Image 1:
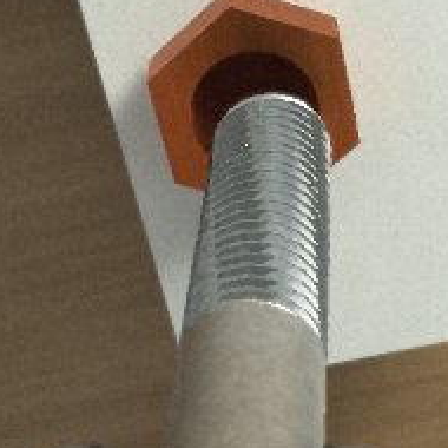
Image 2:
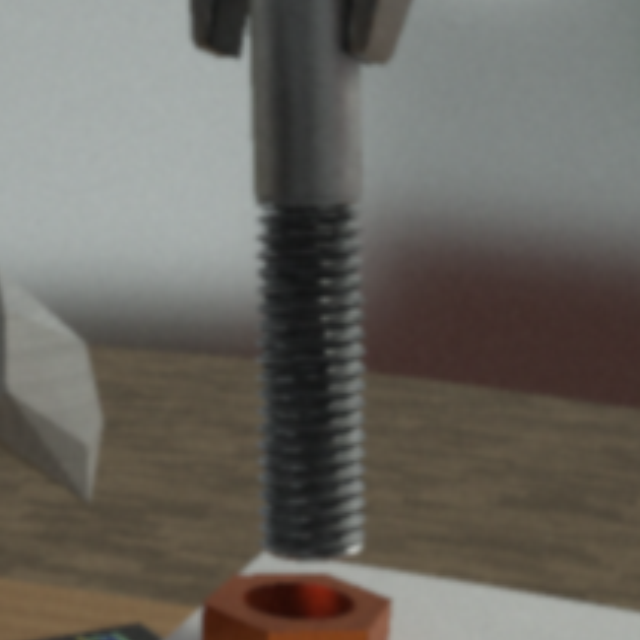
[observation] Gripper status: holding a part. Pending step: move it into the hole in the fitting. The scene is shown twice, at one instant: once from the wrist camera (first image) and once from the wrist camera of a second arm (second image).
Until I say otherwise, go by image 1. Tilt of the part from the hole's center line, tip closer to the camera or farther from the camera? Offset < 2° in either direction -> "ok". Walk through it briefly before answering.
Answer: Tip at [271, 146]
50 mm back along its center line: [252, 349]
If it were straight, that would be at [281, 338]
The difference has a component of 11.0 px farther from the camera
At about 8.18 px/mm, that's 11.0 / 8.18 = 1.3 mm
Its rear end leans asin(1.3 / 50) = 1° that way, so its tip points closer to the camera
Answer: ok
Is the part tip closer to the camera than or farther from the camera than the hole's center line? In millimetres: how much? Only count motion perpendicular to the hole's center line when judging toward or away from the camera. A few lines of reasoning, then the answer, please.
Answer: Image 1: tip at [271, 146], hole at [254, 113]
Image 2: tip at [312, 547], hole at [298, 600]
Let g be the gap along the axis, d the offset away from image 1's camera, and s the offset to the right in image 1
s ≈ 2.1 mm
In image 1 it looks 4.4 mm out along the axis: 0.38 g + 0.93 d - 0.01 s = 4.4
In image 2 it looks 8.1 mm out along the axis: 0.94 g - 0.3 d - 0.14 s = 8.1
Solving: g = 9.2 mm, d = 1.0 mm
Answer: farther, 1.0 mm
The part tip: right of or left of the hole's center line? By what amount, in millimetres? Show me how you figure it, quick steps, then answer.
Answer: Tip at [271, 146], hole at [254, 113]
Gap along the axis ≈ 9.3 mm
Pushed straight in, it lands at [270, 119]
Its miss has a component of 15.5 px right
Scale that way ≈ 7.35 px/mm
Offset = 15.5 / 7.35 = 2.1 mm
Answer: right, 2.1 mm
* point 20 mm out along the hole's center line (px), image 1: [256, 174]
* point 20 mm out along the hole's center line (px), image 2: [307, 475]
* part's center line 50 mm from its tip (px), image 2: [308, 215]
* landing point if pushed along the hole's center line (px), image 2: [308, 605]
